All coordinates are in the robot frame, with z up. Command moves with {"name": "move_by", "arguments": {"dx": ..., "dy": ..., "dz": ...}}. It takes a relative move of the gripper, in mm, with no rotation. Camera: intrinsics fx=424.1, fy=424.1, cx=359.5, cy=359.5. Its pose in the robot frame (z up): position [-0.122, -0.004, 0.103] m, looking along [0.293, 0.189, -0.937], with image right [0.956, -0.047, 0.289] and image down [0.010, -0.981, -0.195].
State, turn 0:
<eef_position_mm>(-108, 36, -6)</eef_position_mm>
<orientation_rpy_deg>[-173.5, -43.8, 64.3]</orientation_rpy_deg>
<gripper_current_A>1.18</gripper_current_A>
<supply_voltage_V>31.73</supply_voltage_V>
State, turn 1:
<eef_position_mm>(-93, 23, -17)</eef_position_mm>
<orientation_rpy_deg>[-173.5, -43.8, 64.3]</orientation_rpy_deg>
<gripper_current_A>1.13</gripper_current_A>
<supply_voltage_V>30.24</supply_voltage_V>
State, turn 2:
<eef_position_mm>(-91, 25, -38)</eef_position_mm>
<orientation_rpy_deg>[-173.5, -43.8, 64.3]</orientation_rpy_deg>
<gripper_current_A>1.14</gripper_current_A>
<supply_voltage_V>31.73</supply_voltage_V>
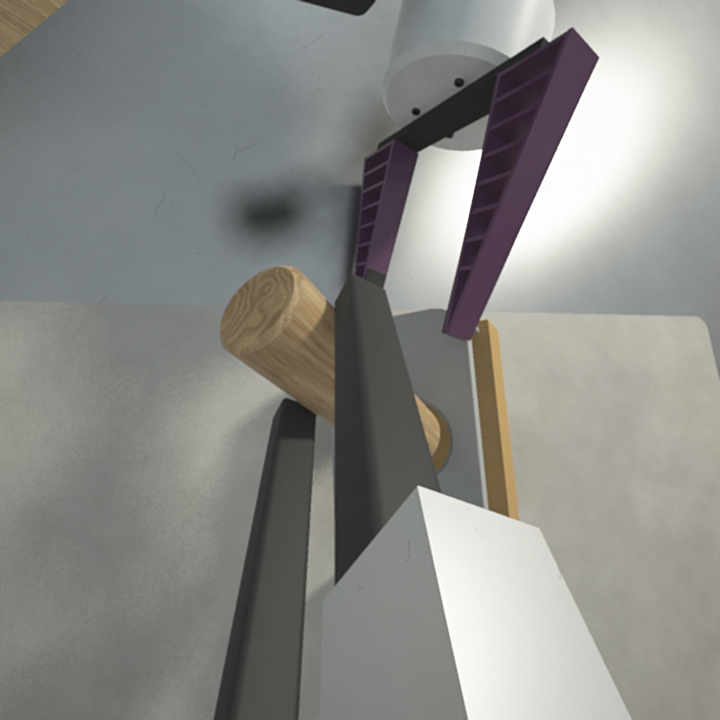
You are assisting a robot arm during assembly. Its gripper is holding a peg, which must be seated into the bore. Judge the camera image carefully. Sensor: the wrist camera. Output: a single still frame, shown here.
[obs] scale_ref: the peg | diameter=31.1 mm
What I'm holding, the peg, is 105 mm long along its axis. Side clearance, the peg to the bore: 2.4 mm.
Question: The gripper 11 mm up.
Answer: {"name": "move_by", "arguments": {"dx": 0, "dy": 0, "dz": 11}}

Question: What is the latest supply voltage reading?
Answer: 31.73 V

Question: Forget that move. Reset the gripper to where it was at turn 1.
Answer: {"name": "move_by", "arguments": {"dx": -2, "dy": -2, "dz": 21}}
